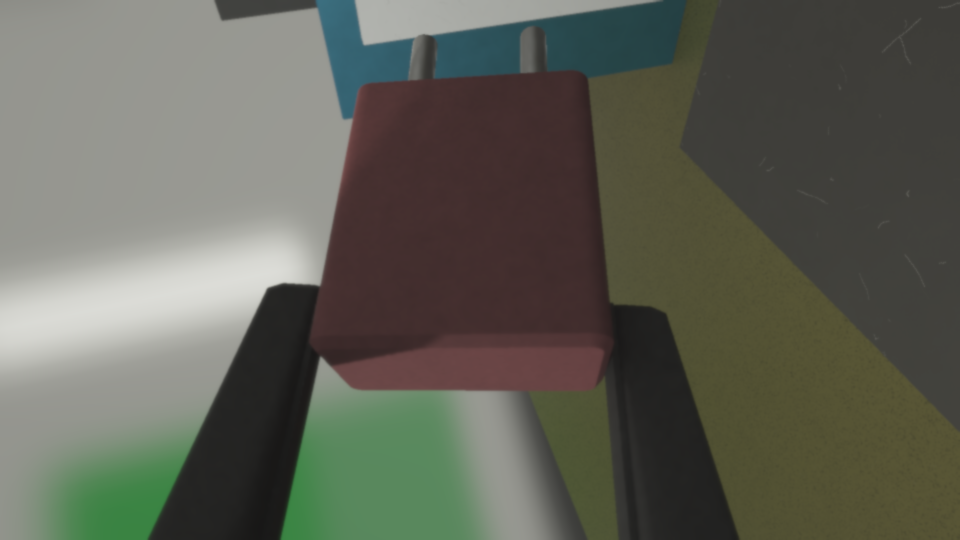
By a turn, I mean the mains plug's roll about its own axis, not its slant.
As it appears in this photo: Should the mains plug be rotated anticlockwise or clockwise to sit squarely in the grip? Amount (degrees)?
Clockwise, 8 deg

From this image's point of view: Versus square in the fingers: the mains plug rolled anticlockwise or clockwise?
Anticlockwise

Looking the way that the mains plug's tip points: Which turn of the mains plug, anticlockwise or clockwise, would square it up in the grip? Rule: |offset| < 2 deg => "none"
Clockwise

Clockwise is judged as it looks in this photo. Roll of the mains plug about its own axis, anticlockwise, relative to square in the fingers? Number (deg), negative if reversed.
8
